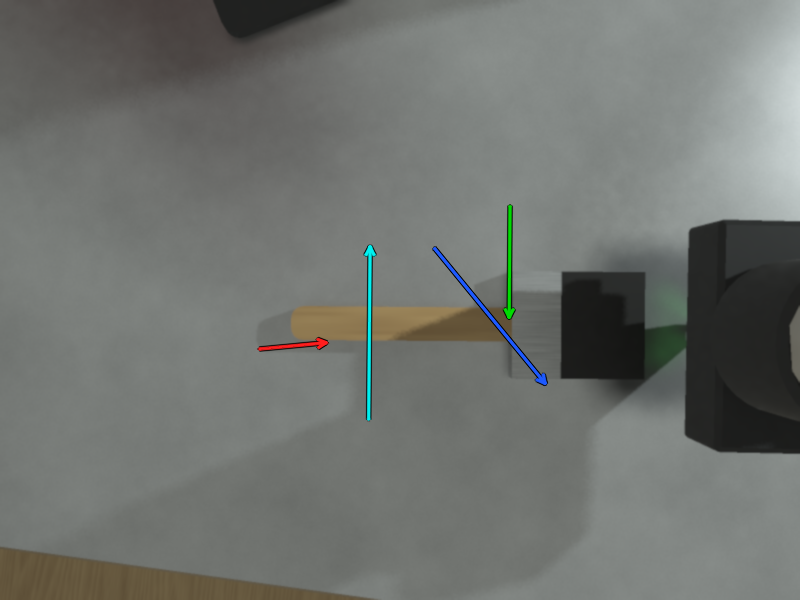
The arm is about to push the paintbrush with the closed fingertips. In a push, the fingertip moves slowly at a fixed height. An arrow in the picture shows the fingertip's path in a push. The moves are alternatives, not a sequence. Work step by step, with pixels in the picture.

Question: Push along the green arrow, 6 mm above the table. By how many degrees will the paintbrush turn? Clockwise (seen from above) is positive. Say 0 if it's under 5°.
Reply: Center of mass: [511, 324]
Path: [510, 206] to [509, 317]
Looking along the push, its line passes 1 mm right of the center of mass.
That leaves almost no lever to turn it.
Answer: 0

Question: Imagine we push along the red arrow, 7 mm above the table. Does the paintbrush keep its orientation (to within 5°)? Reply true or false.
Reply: Center of mass: [511, 324]
Path: [259, 348] to [326, 342]
The line of the push goes through the center of mass.
That leaves almost no lever to turn it.
Answer: true
